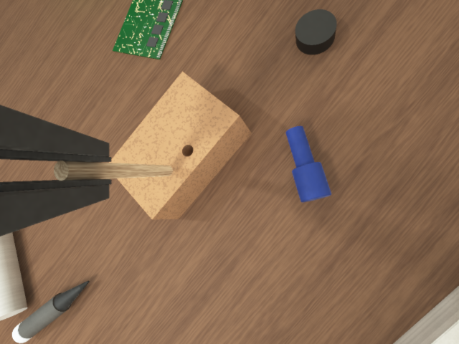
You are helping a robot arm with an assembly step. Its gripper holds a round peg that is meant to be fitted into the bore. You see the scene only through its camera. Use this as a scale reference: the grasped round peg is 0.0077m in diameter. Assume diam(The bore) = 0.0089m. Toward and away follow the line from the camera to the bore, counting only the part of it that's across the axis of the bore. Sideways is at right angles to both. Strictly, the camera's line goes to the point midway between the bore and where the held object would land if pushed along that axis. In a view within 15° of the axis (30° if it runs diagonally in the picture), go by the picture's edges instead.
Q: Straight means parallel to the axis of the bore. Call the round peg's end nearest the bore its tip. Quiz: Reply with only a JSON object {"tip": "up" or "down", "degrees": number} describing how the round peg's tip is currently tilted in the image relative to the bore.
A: {"tip": "up", "degrees": 9}

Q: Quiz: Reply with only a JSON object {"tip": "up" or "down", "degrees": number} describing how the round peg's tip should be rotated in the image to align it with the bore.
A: {"tip": "down", "degrees": 9}

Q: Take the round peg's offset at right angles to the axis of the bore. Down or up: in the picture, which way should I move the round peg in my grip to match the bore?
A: up

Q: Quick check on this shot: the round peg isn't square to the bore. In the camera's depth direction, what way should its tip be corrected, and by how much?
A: Toward the camera, 4°

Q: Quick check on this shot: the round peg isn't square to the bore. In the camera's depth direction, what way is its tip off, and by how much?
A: Away from the camera, 4°

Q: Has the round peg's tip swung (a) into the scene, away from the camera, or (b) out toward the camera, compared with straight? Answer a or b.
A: a

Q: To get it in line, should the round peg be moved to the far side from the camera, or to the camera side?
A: To the camera side, 4 mm.
